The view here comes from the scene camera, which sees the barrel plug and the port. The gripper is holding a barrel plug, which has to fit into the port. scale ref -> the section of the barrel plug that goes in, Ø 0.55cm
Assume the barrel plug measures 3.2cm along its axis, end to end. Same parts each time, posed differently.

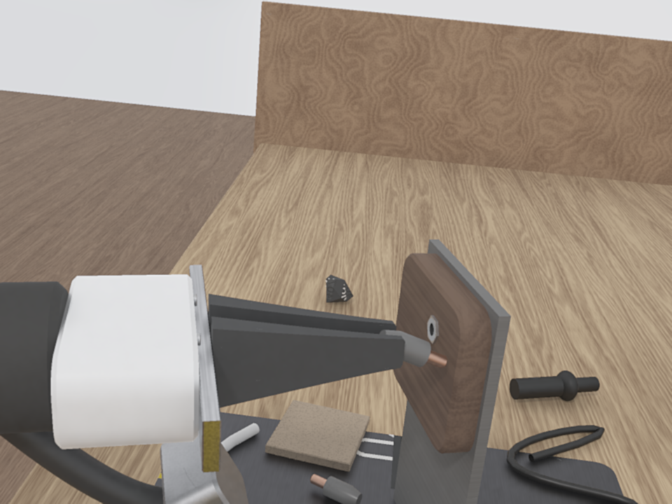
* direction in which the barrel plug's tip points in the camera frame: [0.87, 0.36, 0.34]
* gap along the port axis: 0.002 m

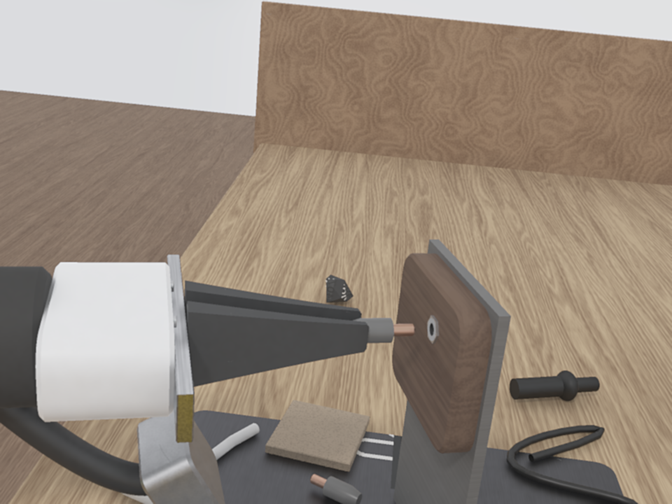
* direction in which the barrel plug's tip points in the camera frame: [0.97, 0.00, 0.23]
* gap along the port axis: 0.008 m

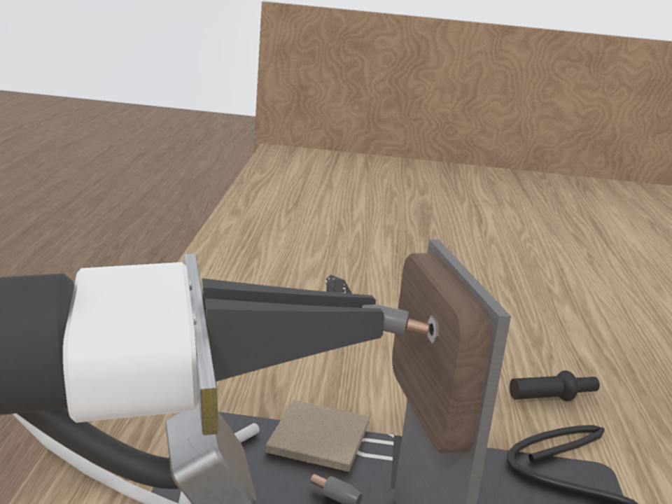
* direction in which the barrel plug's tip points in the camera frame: [0.97, 0.23, -0.04]
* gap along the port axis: 0.001 m

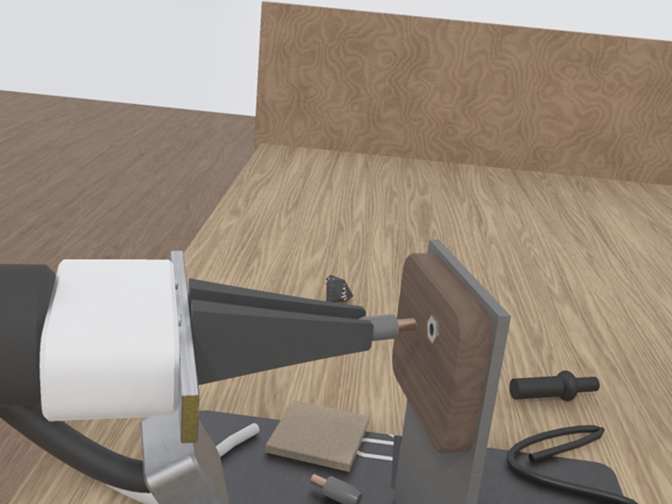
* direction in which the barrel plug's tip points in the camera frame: [0.92, -0.06, 0.38]
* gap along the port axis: 0.007 m

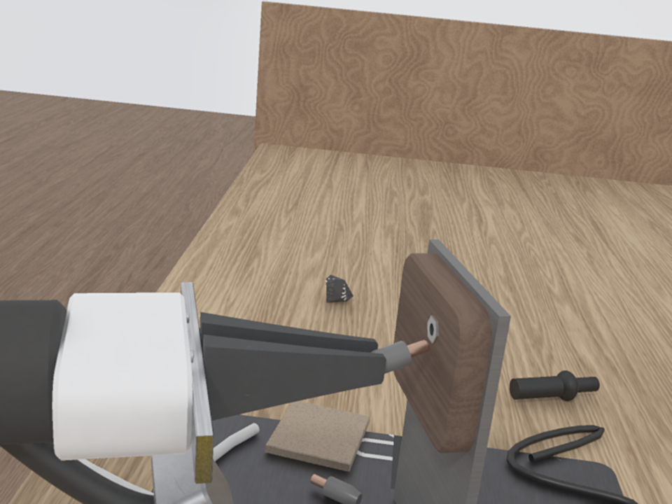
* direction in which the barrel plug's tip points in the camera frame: [0.91, -0.27, 0.31]
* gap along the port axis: 0.003 m

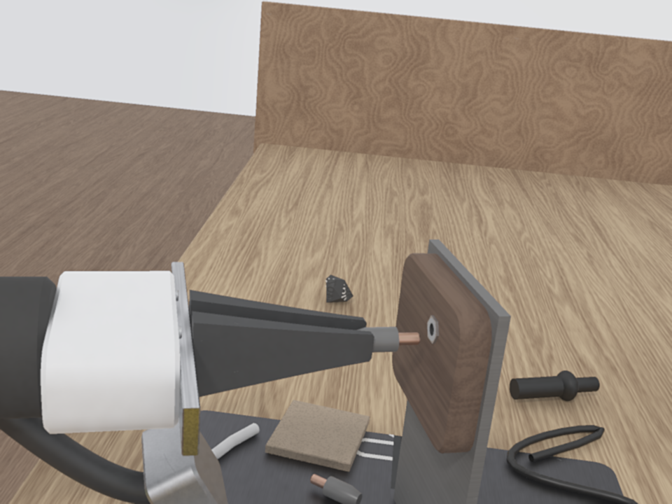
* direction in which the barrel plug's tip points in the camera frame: [0.97, 0.00, 0.23]
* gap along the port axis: 0.007 m

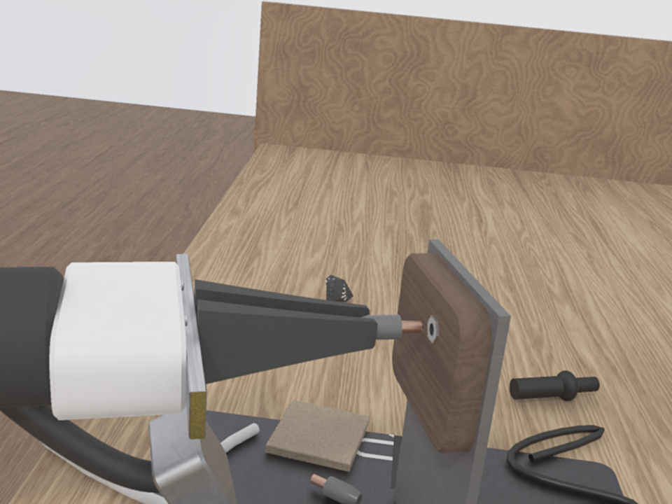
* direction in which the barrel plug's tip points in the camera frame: [0.97, 0.00, 0.23]
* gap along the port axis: 0.004 m
